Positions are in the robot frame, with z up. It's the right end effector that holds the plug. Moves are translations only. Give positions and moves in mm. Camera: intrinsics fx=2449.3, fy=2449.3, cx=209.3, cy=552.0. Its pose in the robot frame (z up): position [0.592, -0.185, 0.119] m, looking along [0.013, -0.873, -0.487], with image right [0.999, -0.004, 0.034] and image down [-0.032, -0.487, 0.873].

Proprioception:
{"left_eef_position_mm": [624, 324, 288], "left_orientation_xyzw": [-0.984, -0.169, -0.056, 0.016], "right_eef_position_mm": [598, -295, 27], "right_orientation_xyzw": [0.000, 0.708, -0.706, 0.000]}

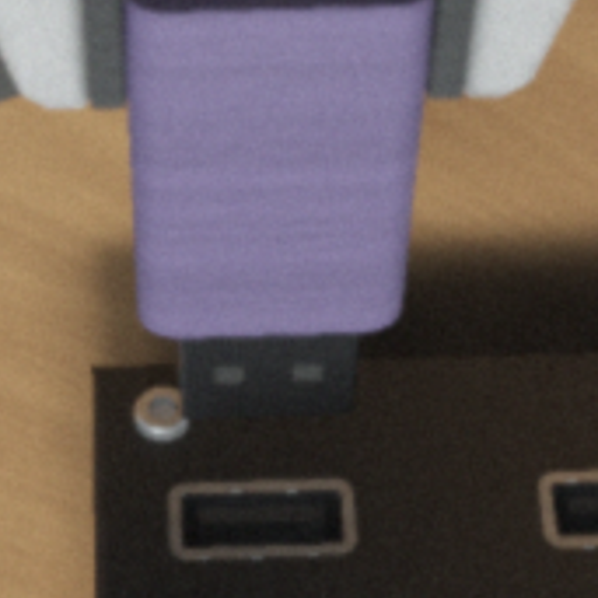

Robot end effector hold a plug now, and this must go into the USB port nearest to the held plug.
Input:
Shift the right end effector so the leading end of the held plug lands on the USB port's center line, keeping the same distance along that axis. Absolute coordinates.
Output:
[598, -295, 27]
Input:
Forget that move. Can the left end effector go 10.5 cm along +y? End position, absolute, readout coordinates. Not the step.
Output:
[624, 429, 288]
